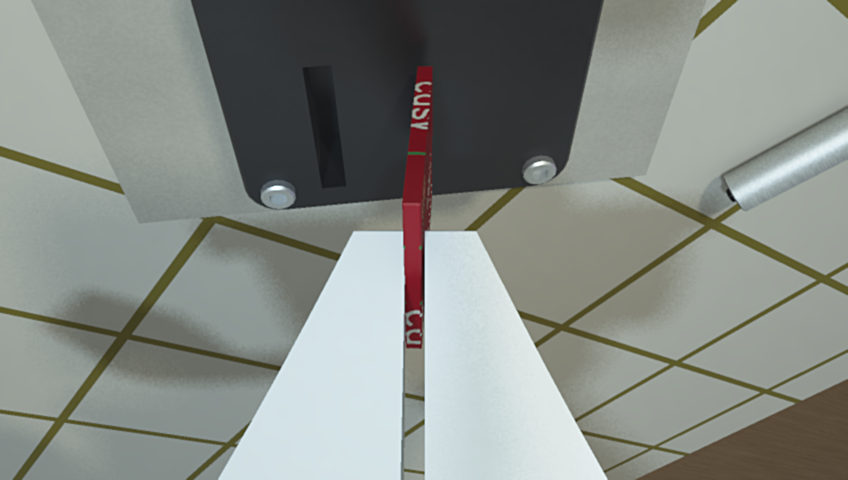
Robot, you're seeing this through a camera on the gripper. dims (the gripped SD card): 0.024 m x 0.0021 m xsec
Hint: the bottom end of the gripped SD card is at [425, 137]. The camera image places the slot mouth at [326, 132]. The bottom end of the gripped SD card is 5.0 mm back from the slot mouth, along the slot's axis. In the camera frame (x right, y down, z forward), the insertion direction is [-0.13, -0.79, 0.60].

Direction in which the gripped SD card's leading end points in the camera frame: [0.05, -0.65, 0.76]
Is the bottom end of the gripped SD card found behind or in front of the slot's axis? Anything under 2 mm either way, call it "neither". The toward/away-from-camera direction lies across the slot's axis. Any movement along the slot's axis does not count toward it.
neither
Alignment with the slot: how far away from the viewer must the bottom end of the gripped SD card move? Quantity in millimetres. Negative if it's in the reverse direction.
1.3
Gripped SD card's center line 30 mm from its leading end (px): [413, 271]
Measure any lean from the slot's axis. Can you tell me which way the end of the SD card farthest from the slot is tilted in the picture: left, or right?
Left
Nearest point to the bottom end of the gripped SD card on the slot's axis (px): [327, 154]
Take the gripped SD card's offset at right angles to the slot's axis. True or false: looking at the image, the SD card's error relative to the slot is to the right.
True
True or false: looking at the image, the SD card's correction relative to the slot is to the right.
False
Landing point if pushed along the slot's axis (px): [421, 115]
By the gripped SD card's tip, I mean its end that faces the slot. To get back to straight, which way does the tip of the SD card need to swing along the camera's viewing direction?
Toward the camera
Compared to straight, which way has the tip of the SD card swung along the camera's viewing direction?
Away from the camera
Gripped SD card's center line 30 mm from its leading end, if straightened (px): [454, 302]
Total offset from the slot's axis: 15.2 mm
